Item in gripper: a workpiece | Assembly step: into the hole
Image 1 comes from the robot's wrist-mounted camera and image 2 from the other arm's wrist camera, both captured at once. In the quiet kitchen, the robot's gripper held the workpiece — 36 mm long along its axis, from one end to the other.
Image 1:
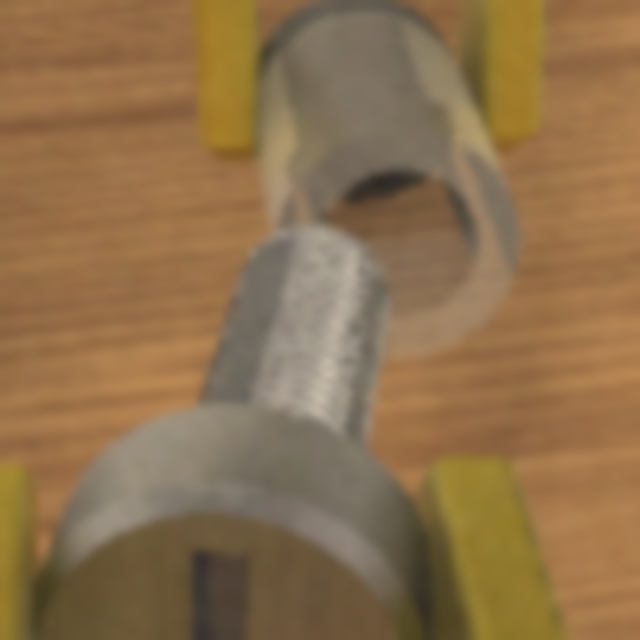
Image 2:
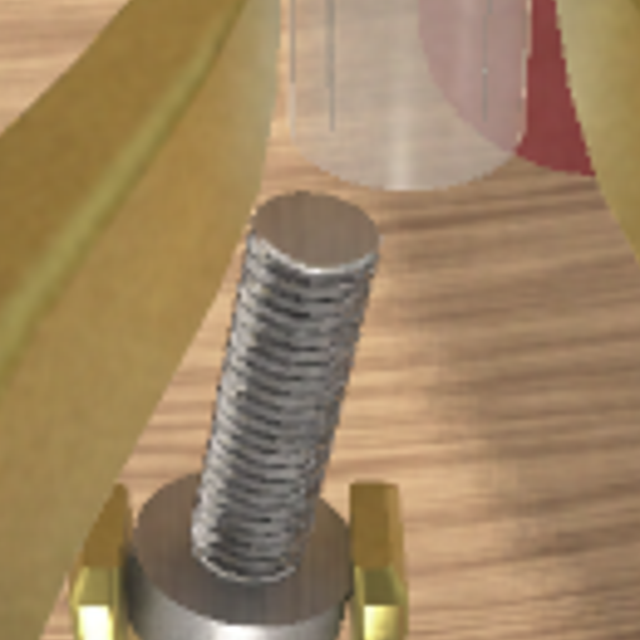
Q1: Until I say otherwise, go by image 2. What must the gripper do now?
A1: Tilt the workpiece's back end 10° right, pivoting on its tip. Move the workpiece 5.1 mm right and 0.7 mm away from the camera. Then slide it straight in.
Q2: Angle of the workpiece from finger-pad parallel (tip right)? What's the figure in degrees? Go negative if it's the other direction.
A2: +10
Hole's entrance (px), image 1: [398, 245]
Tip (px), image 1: [313, 294]
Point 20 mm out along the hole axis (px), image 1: [445, 415]
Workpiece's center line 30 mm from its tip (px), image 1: [239, 597]
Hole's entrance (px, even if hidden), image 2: [406, 122]
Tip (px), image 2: [317, 227]
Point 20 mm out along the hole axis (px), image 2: [399, 377]
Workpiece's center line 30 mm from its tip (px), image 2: [243, 560]
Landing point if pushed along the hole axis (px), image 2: [316, 128]
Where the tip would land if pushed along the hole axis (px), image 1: [303, 239]
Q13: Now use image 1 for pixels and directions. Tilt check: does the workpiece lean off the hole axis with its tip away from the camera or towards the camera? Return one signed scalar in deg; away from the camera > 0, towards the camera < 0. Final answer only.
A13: +3
